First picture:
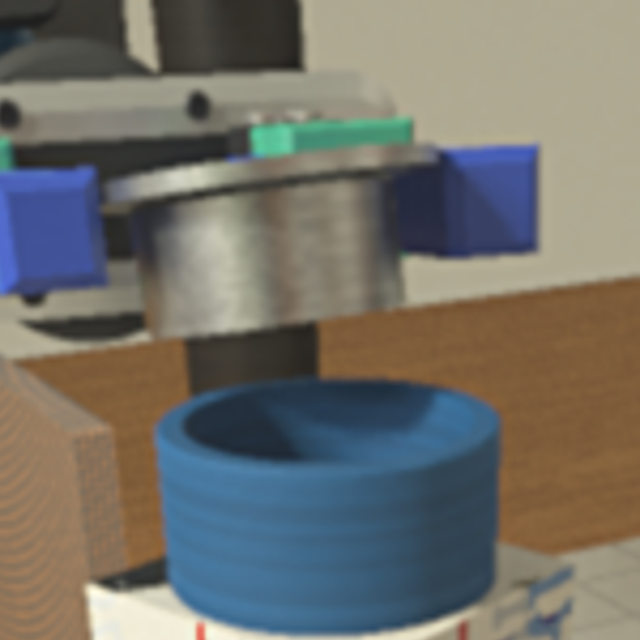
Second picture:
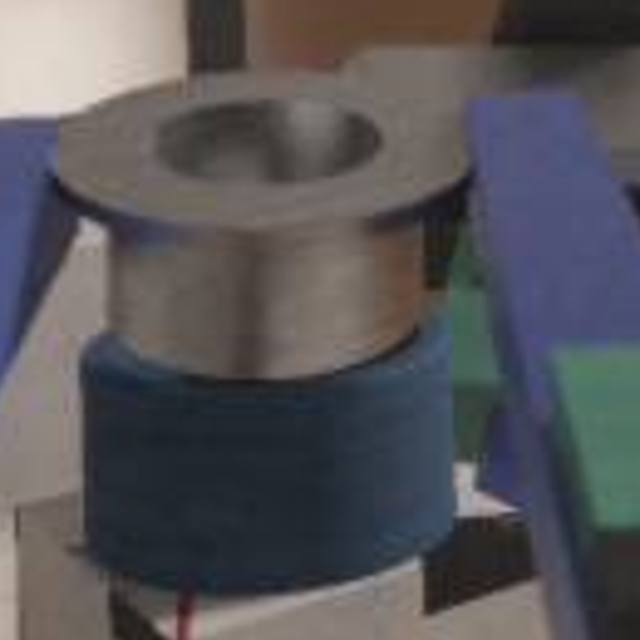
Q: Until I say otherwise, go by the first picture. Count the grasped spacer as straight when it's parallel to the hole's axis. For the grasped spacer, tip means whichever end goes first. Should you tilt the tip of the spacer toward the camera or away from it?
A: away
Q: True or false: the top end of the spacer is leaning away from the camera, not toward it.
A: True
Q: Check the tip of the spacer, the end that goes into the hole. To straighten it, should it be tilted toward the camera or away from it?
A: Away from it
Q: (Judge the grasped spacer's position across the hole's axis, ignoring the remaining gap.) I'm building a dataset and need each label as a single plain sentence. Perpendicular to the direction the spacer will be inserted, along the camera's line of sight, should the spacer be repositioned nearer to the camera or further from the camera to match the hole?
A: It should be repositioned nearer to the camera.
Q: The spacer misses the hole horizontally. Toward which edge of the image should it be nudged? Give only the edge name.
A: right
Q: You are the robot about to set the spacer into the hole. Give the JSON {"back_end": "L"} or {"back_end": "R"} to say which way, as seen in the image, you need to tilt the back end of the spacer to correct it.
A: {"back_end": "R"}
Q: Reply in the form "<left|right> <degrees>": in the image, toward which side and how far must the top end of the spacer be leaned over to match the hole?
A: right 6
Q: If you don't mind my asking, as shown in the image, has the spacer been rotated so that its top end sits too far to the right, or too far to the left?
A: Its top end sits 6° too far to the left.
